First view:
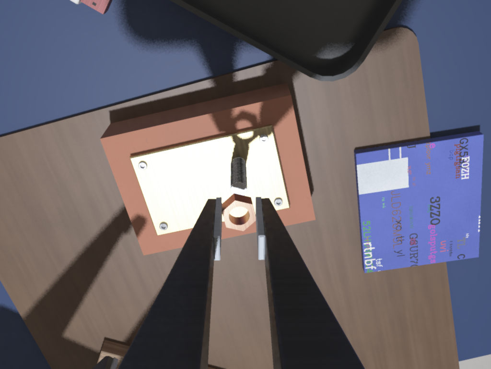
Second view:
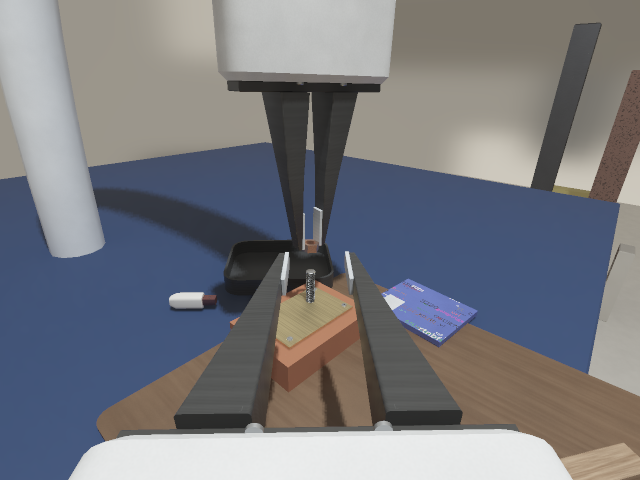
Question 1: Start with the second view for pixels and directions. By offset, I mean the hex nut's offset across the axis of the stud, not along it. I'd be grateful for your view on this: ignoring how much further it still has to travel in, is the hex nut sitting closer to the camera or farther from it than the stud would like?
farther
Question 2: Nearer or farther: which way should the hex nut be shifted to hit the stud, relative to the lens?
Nearer
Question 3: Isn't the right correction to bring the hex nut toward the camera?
Yes
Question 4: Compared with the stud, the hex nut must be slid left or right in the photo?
Right
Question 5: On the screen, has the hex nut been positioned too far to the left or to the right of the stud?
It has been positioned too far to the left.
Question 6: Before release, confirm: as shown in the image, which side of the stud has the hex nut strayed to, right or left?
Left
